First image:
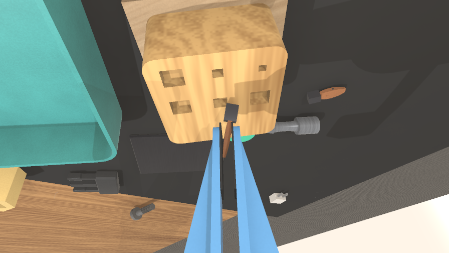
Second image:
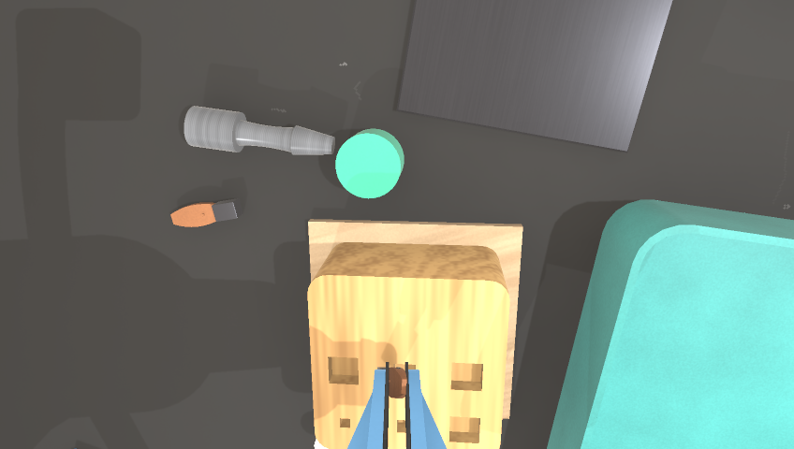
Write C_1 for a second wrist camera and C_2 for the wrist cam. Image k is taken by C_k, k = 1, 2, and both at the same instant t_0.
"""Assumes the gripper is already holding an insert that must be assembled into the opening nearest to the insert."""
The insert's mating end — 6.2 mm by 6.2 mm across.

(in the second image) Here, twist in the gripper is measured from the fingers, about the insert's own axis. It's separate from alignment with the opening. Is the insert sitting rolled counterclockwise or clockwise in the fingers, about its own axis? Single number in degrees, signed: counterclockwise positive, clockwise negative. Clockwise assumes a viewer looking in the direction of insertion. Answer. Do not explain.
-4
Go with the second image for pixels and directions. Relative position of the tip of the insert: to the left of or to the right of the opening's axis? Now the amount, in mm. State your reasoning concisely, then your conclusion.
Leading end at [386, 377], opening at [404, 373]
Gap along the axis ≈ 2.5 mm
Pushed straight in, it lands at [387, 373]
Its miss has a component of 17.4 px left
Scale that way ≈ 3.1 px/mm
Offset = 17.4 / 3.1 = 5.6 mm
Answer: 5.6 mm left
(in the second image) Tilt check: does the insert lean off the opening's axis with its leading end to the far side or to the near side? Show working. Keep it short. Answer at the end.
Leading end at [386, 377]
20 mm back along its center line: [399, 384]
If it were straight, that would be at [378, 417]
The difference has a component of 29.6 px to the near side
At about 3.05 px/mm, that's 29.6 / 3.05 = 9.7 mm
Its back end leans asin(9.7 / 20) = 29° that way, so its leading end points to the far side
Answer: far side
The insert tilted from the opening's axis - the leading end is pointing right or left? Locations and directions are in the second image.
left
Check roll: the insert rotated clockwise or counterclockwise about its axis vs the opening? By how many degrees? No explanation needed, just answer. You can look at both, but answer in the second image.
6° clockwise
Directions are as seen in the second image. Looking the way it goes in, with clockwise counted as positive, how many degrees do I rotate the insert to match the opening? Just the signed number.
-6
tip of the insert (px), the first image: [232, 105]
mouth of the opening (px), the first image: [220, 102]
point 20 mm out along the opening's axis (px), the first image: [225, 135]
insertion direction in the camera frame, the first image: [-0.11, -0.81, 0.58]
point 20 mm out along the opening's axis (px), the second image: [399, 412]
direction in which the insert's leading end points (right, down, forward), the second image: [-0.20, 0.19, 0.96]
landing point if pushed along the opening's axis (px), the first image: [231, 101]
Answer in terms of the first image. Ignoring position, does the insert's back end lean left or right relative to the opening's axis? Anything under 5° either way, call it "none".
left
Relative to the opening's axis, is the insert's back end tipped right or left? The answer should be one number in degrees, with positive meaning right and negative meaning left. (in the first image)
-18
